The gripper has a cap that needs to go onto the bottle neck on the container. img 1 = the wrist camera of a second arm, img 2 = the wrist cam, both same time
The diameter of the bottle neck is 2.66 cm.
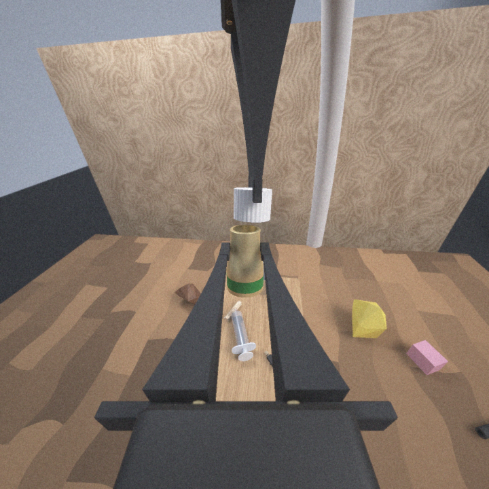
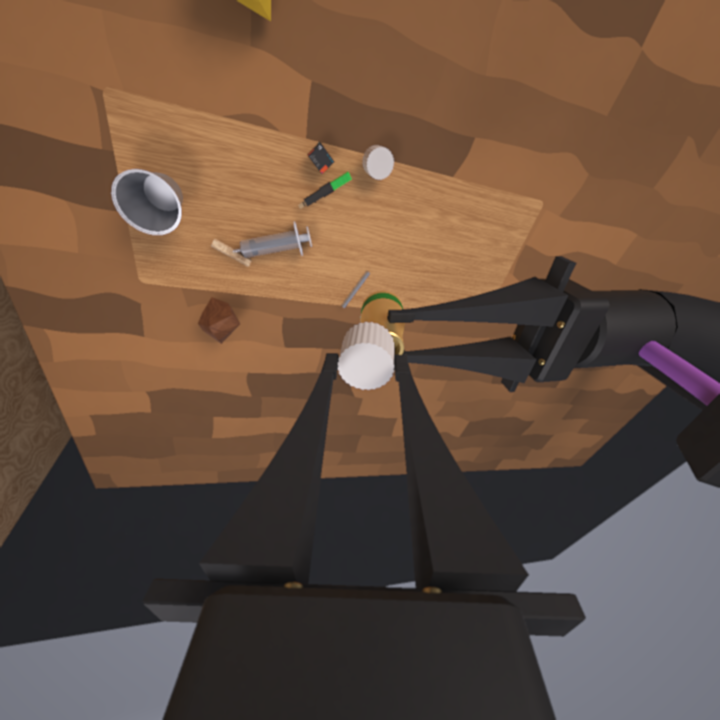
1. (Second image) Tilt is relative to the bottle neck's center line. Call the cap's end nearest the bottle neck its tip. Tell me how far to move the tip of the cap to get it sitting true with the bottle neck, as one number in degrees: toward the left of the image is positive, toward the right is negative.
3°
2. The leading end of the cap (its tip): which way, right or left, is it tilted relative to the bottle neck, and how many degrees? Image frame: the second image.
Right, 3°
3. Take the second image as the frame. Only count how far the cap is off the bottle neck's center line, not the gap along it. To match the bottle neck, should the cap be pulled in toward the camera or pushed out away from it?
Pushed out
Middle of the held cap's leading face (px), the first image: (251, 218)
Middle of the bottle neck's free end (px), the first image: (245, 228)
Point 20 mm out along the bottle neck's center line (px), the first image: (245, 205)
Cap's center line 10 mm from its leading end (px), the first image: (252, 207)
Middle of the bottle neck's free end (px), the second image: (384, 349)
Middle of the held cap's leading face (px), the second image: (368, 344)
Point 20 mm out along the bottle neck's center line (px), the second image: (385, 366)
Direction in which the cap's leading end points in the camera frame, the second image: [0.08, -0.55, 0.83]
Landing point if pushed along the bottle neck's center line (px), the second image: (368, 340)
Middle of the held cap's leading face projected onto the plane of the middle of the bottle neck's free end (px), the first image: (251, 224)
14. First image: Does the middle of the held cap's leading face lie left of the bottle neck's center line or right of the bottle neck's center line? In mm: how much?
5.9 mm right
